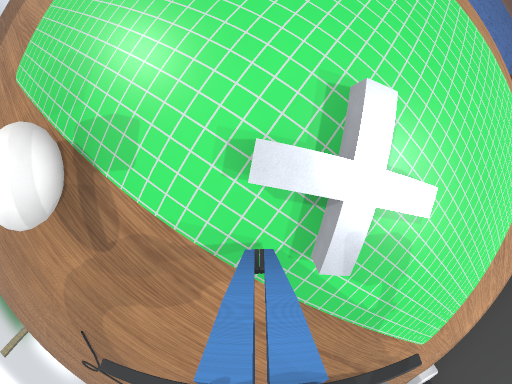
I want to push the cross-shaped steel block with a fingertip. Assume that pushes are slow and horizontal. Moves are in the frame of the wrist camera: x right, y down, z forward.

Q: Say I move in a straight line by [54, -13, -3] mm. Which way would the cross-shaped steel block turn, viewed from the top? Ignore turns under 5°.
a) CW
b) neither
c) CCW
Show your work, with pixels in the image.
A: The push goes from [259, 251] to [351, 226].
In the image, it goes mostly right.
The center of mass is at [357, 181].
The push's line passes below the center of mass.
Pushing right, below the center of mass, turns it counterclockwise.
Answer: c
